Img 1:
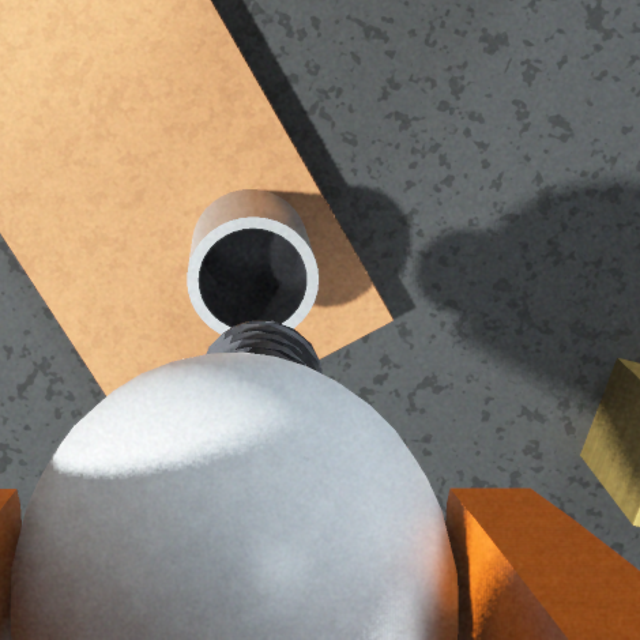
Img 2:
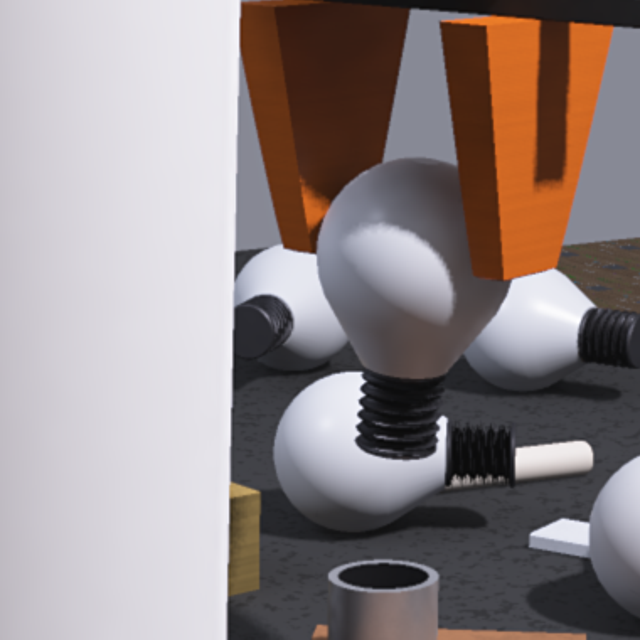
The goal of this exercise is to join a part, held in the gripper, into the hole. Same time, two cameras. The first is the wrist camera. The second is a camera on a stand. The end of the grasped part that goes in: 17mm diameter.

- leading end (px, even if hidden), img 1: (262, 375)
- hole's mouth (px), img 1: (252, 280)
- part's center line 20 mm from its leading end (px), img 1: (250, 456)
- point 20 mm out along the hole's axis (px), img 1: (256, 329)
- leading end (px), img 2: (395, 447)
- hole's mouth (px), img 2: (383, 575)
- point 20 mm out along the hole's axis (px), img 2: (385, 478)
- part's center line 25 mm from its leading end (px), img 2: (408, 326)
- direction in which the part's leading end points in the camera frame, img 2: [-0.12, 0.97, 0.20]
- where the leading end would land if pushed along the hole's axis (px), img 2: (393, 570)
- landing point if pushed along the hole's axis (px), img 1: (256, 305)
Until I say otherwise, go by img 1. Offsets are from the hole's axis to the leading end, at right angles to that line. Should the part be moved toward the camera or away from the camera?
toward the camera
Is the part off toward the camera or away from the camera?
away from the camera
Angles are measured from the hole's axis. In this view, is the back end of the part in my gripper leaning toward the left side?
Yes
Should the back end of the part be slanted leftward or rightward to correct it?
It should be slanted rightward.
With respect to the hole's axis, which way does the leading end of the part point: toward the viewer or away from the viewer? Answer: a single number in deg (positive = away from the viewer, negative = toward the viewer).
+1
